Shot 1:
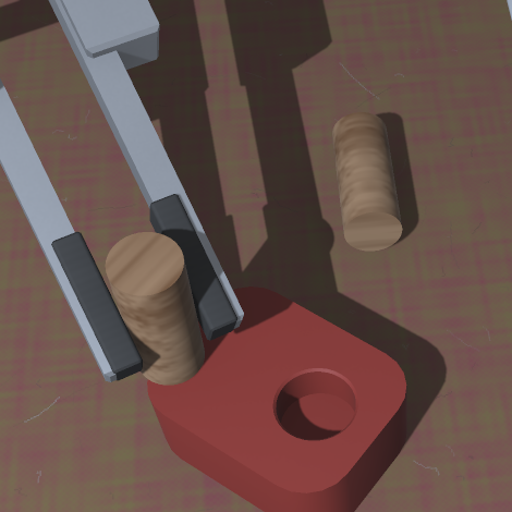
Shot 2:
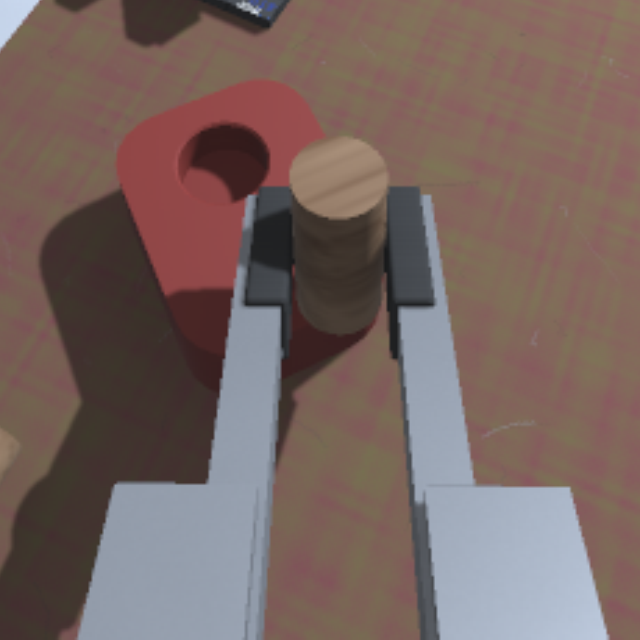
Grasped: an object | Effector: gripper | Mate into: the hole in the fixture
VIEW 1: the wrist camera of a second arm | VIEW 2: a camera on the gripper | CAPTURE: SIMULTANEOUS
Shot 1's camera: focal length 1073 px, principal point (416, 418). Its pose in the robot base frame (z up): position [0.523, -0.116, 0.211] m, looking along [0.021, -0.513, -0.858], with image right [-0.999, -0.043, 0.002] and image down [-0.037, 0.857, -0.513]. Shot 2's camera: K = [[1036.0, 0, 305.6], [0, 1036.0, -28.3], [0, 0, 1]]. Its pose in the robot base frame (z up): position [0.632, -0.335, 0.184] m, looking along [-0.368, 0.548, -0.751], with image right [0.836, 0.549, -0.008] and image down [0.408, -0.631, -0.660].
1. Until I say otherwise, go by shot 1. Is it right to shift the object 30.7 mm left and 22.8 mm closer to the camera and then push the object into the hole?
No. That move goes the wrong way. Swing the object's tail end 2.2° left and 4.6° farther from the camera, pivoting on its tip. Shift the object 30.7 mm right and 22.8 mm closer to the camera. Then push it straight in.
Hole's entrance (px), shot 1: (315, 403)
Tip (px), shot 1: (170, 355)
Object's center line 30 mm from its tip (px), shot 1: (151, 286)
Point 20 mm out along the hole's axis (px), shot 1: (308, 356)
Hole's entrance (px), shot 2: (222, 162)
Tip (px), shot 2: (339, 294)
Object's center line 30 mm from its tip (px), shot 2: (338, 205)
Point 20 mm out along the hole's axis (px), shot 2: (215, 109)
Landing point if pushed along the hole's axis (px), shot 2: (339, 296)
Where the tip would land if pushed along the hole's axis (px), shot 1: (171, 357)
